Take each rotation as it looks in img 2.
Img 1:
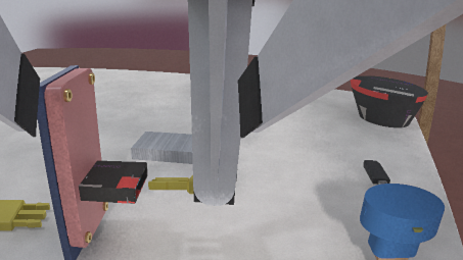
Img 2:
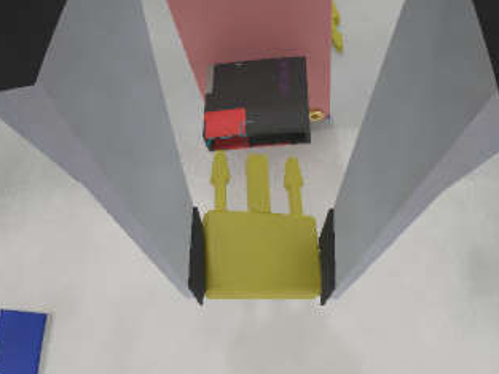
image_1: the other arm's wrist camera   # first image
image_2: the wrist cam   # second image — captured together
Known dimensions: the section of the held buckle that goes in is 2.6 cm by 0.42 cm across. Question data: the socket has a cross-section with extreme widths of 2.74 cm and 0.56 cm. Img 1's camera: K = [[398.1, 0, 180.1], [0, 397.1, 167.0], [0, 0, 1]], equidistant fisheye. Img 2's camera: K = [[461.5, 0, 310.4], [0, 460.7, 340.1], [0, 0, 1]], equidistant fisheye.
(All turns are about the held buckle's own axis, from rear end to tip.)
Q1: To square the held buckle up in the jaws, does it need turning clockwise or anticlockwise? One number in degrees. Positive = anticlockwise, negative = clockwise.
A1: 15
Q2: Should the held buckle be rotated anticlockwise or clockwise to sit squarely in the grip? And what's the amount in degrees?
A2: anticlockwise, 15°
